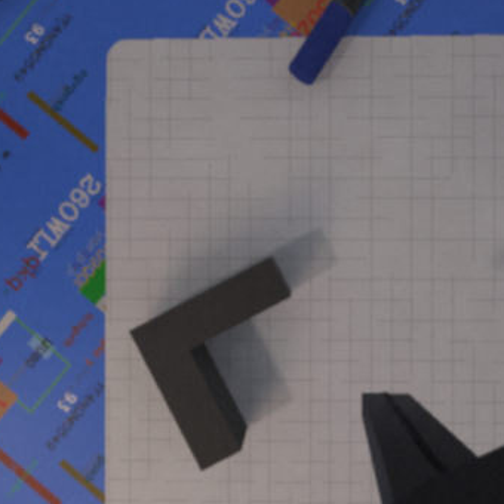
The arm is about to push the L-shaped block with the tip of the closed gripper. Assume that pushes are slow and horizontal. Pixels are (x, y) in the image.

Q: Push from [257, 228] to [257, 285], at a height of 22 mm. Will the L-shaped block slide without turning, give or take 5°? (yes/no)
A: no
